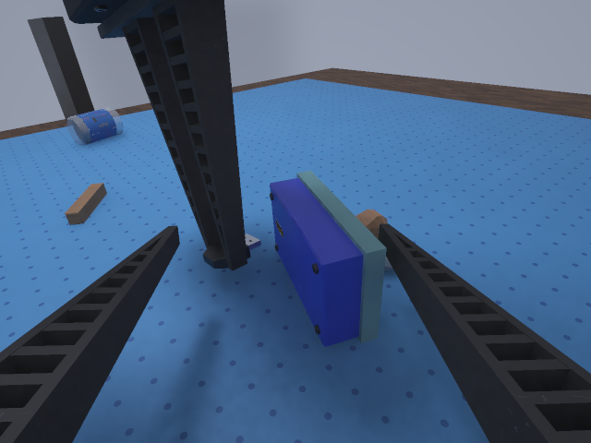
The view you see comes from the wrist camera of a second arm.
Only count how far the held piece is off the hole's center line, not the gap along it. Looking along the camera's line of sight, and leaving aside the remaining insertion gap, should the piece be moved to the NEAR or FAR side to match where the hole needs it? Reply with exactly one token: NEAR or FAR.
NEAR

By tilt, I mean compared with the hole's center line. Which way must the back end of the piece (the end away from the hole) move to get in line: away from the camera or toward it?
Away from the camera

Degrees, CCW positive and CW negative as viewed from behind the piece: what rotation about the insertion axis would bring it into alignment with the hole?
-9°

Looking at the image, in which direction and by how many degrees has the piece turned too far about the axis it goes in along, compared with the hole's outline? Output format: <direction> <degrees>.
counterclockwise 9

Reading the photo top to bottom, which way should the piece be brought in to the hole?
Toward the top

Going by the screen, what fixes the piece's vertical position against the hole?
Bring it higher

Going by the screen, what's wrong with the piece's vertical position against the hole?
It's low

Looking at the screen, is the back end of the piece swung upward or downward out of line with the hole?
downward
